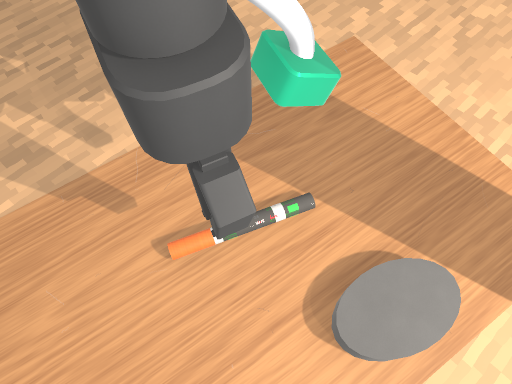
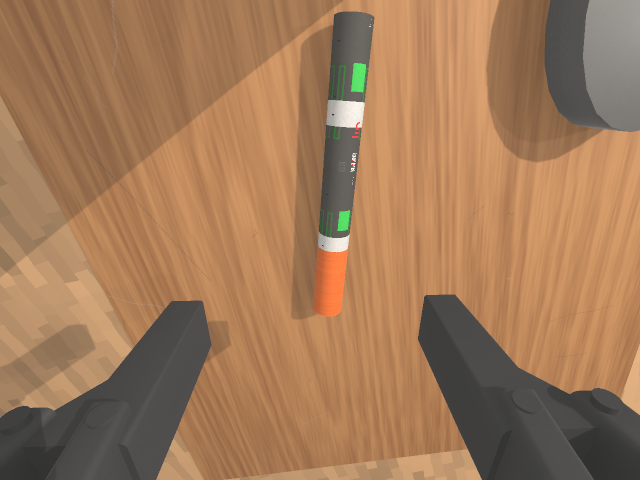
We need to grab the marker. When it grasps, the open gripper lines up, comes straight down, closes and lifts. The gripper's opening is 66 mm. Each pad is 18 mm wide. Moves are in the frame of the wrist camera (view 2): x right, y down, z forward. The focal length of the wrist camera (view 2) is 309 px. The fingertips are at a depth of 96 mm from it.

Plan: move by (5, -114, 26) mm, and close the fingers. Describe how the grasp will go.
It's held firmly, and lifts cleanly.

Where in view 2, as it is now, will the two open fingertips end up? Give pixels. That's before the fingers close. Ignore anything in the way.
(245, 13) and (412, 13)

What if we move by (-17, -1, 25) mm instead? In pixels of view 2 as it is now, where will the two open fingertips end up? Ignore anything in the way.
(187, 303) and (356, 299)

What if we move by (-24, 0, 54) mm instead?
(199, 293) and (336, 290)

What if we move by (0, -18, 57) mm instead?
(249, 255) and (383, 253)

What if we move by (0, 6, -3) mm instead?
(204, 348) and (423, 342)

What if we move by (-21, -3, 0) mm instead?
(140, 313) and (354, 308)
